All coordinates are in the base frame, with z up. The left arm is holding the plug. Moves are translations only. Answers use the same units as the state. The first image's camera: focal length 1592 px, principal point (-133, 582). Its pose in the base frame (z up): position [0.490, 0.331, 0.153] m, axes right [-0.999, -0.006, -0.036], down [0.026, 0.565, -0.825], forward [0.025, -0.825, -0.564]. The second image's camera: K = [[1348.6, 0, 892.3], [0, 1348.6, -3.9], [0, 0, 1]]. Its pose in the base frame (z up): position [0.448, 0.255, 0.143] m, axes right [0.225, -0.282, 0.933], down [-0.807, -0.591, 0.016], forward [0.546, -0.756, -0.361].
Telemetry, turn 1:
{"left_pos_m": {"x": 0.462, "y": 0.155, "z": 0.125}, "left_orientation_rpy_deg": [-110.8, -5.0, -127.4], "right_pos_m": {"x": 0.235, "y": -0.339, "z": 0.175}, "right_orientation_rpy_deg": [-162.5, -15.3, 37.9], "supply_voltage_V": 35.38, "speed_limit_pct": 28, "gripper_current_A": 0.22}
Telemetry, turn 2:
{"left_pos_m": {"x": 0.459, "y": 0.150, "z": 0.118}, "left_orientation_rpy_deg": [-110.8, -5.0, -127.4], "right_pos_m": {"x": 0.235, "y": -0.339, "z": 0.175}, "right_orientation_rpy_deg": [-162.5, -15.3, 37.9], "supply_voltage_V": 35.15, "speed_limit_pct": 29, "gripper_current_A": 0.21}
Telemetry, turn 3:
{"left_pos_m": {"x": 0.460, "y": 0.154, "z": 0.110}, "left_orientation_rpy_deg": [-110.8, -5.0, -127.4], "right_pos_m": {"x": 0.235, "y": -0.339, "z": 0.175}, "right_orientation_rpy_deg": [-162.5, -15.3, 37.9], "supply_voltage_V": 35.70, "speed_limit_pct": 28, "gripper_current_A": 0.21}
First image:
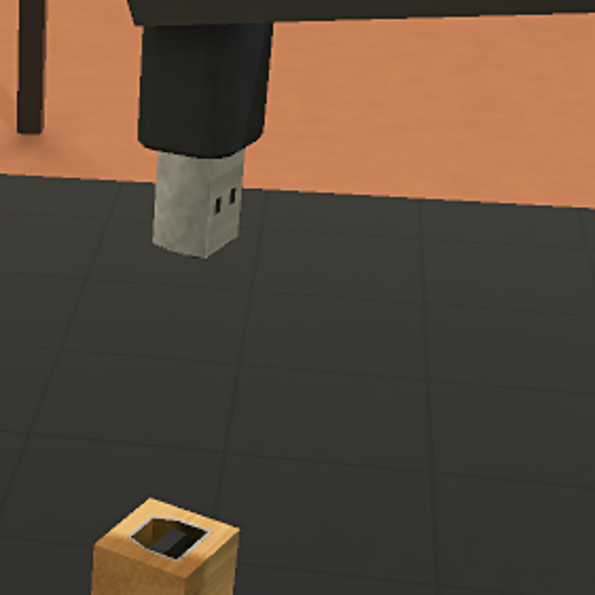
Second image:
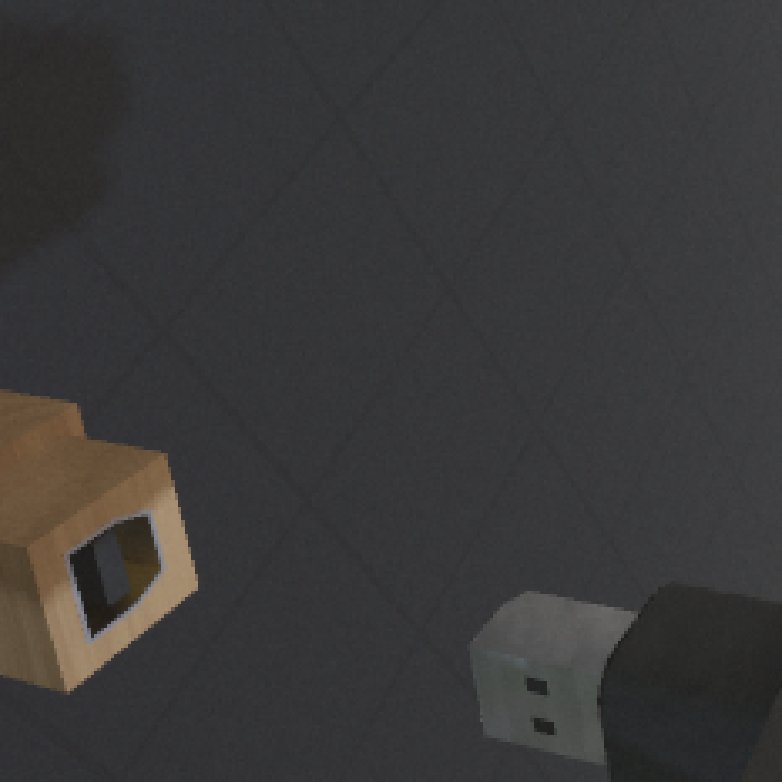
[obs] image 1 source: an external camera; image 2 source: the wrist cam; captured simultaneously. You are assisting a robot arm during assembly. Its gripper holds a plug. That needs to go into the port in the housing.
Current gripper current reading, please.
0.21 A

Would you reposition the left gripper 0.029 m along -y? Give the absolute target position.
{"x": 0.460, "y": 0.125, "z": 0.110}

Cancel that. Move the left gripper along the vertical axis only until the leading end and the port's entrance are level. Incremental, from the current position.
{"x": 0.000, "y": 0.000, "z": -0.041}
